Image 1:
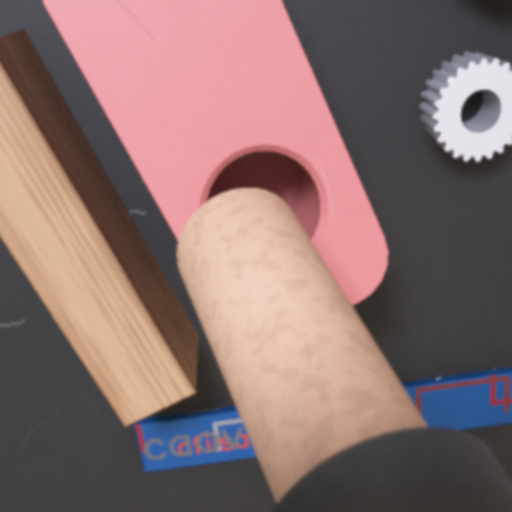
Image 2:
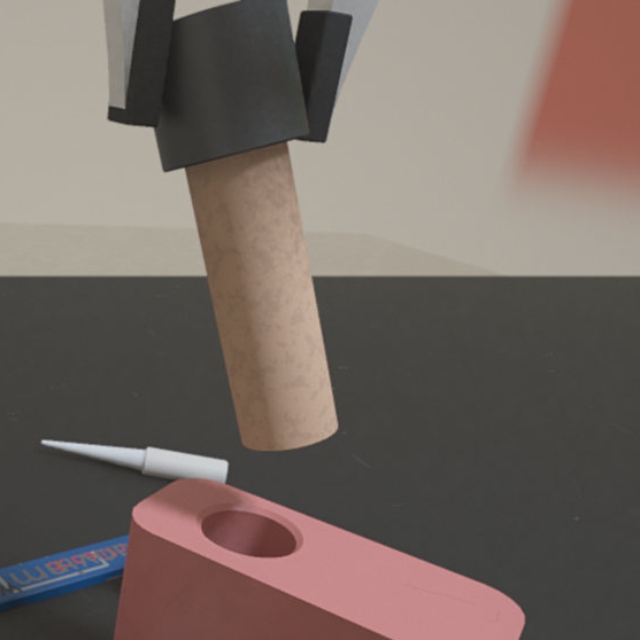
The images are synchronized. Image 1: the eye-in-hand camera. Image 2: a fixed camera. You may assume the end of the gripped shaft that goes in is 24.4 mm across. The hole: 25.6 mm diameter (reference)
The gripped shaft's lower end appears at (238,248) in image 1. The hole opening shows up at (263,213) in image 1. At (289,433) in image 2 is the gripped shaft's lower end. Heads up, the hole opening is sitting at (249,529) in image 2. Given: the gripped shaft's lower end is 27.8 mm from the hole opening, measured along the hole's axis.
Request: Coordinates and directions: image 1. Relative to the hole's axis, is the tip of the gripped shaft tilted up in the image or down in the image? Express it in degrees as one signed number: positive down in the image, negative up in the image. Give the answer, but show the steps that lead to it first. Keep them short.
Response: Tip at (238,248)
50 mm back along its center line: (327,419)
If it were straight, that would be at (247,348)
The difference has a component of 80.7 px down in the image
At about 6.16 px/mm, that's 80.7 / 6.16 = 13.1 mm
Its rear end leans asin(13.1 / 50) = 15° that way, so its tip points up in the image
Final answer: -15
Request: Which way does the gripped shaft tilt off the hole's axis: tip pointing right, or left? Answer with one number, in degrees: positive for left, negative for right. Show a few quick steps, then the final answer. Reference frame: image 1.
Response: Tip at (238,248)
50 mm back along its center line: (327,419)
If it were straight, that would be at (247,348)
The difference has a component of 86.1 px right
At about 6.73 px/mm, that's 86.1 / 6.73 = 12.8 mm
Its rear end leans asin(12.8 / 50) = 15° that way, so its tip points left
Final answer: +15
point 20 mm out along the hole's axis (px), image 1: (268,238)
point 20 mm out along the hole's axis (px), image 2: (263,461)
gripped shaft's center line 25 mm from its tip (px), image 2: (271,340)
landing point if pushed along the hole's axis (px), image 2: (268,526)
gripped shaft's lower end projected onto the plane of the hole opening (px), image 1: (235,211)
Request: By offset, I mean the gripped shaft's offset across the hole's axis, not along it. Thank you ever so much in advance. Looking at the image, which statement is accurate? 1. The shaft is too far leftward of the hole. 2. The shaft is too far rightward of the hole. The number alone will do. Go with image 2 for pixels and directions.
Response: 2
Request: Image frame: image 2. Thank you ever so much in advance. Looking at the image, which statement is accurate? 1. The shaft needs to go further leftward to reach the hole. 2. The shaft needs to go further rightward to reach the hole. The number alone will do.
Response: 1
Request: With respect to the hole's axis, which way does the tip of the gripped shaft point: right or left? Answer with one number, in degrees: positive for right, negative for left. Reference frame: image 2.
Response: +21
